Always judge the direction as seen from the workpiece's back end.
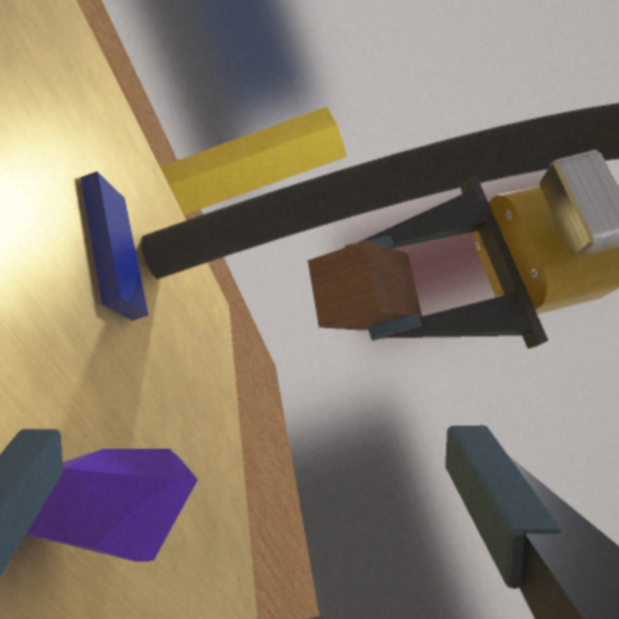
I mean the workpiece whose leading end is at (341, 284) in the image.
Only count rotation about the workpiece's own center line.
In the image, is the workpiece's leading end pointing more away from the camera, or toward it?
toward
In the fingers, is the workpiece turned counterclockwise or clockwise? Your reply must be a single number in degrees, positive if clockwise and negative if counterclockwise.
-7
